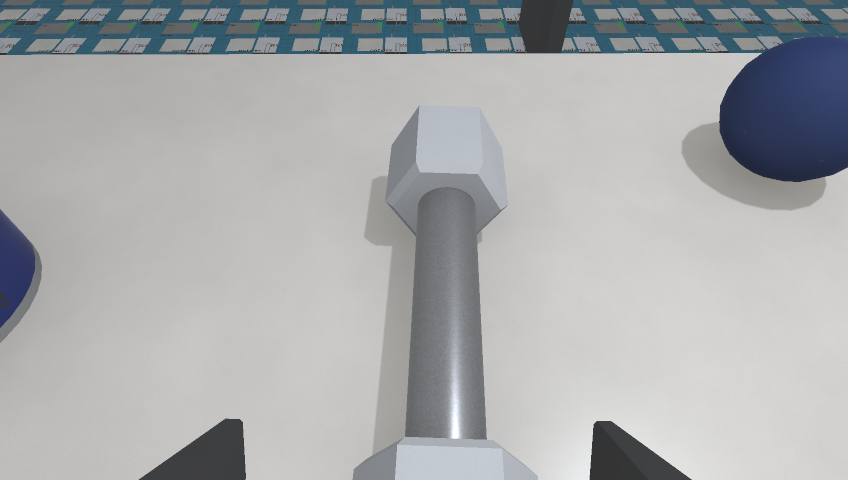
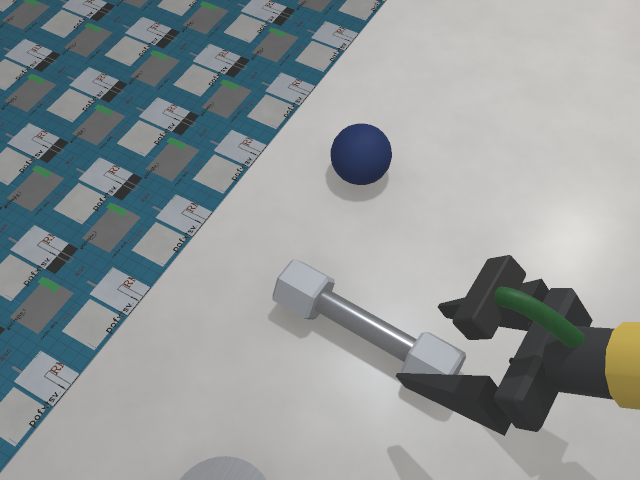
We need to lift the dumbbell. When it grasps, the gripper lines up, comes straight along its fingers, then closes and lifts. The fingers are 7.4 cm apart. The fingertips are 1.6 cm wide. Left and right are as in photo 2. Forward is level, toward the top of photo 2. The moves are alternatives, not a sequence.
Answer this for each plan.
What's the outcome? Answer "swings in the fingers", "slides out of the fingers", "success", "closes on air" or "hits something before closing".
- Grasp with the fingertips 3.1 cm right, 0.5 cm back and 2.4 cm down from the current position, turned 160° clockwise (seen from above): slides out of the fingers
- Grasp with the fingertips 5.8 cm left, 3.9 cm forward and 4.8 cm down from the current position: success
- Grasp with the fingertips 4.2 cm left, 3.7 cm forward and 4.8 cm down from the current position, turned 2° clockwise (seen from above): success
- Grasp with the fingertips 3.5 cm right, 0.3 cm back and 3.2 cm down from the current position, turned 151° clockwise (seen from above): slides out of the fingers
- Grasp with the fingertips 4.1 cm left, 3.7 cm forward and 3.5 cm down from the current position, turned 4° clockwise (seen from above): success
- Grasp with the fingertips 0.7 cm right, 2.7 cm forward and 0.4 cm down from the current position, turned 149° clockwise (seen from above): closes on air
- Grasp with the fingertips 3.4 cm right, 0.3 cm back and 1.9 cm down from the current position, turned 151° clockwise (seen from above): slides out of the fingers
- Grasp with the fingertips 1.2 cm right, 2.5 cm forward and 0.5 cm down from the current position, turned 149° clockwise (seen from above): closes on air
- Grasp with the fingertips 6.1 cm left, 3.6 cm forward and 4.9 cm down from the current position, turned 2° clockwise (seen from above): success
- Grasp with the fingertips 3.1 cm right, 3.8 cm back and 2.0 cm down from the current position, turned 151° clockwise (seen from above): hits something before closing
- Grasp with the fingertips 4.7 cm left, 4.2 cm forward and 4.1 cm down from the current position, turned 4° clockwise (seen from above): success
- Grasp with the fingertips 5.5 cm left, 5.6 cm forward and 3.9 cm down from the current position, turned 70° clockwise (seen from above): hits something before closing
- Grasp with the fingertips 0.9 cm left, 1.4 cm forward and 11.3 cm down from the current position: hits something before closing
